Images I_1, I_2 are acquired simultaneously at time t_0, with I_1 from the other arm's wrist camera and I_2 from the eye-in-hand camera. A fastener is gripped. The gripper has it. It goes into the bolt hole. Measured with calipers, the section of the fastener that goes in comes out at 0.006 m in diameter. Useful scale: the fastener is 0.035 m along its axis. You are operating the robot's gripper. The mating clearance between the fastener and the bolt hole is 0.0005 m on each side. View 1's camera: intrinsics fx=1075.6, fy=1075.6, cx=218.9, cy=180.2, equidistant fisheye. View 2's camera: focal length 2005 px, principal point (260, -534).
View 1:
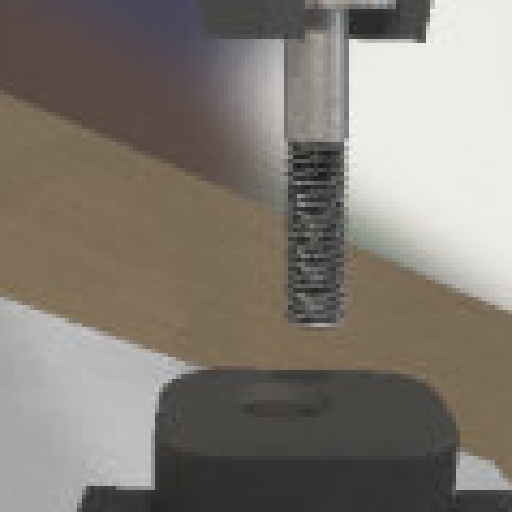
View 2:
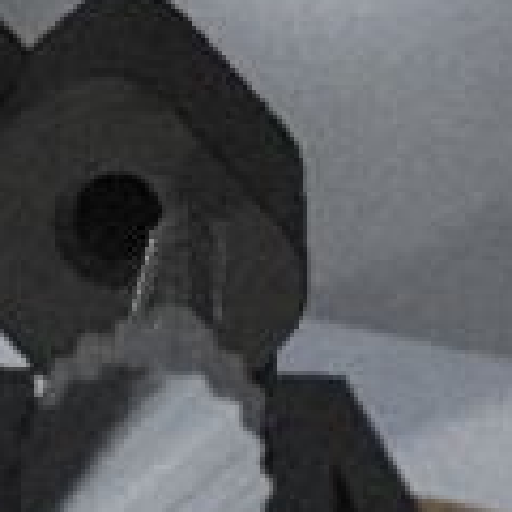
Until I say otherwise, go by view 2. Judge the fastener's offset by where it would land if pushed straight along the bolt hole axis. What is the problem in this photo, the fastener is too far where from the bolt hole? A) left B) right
B
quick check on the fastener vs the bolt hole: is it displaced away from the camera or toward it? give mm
toward the camera, 2 mm
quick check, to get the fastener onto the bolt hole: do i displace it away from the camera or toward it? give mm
away from the camera, 2 mm
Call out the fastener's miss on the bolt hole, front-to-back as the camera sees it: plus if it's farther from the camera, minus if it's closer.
-2 mm
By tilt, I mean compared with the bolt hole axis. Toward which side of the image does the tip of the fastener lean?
Right
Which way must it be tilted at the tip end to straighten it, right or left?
left
